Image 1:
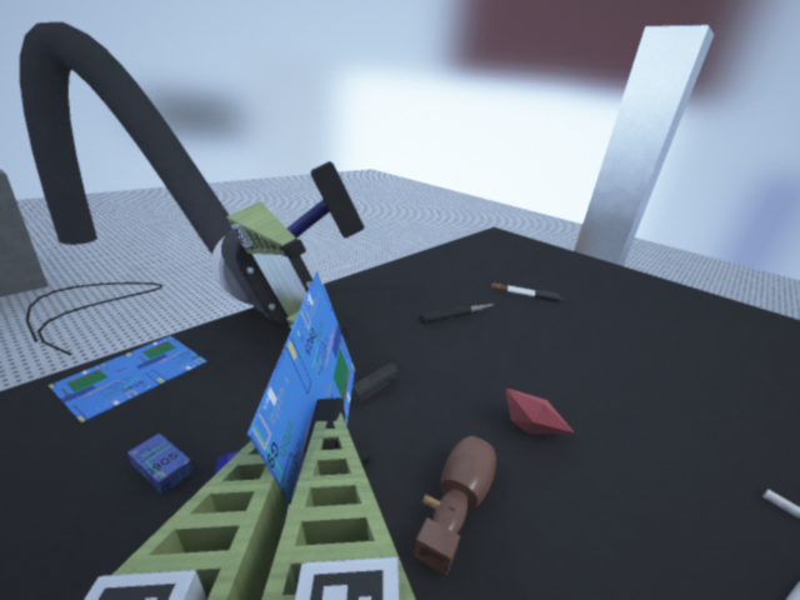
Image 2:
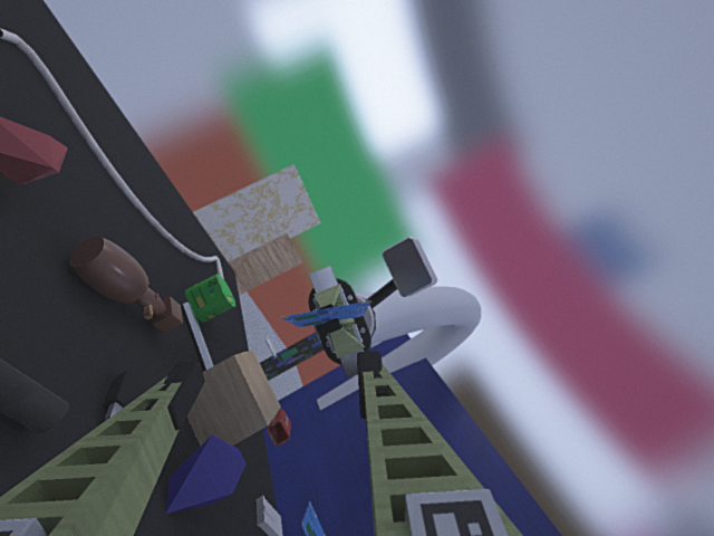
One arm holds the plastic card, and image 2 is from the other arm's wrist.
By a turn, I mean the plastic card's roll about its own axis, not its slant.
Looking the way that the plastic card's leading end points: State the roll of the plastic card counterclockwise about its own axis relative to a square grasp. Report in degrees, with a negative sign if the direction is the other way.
11

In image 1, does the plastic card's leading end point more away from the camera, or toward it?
Away

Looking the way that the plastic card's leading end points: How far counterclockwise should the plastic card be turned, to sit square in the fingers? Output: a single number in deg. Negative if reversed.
-11

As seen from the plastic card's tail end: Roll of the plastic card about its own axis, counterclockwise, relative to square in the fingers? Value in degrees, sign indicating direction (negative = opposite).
11

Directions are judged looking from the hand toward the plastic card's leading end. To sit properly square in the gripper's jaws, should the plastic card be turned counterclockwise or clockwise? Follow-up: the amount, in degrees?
Clockwise, 11°
